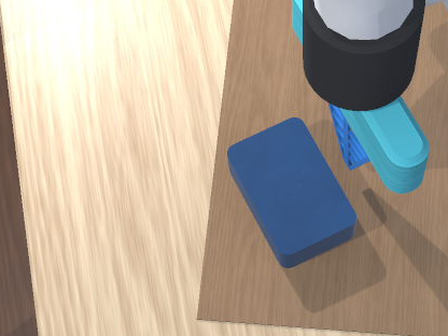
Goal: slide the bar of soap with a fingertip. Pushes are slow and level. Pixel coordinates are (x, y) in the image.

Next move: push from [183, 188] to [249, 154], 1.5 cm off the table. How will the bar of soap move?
It slides, and turns clockwise by about 15° (seen from above).

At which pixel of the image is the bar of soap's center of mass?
[291, 192]

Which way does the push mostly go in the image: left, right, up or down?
right
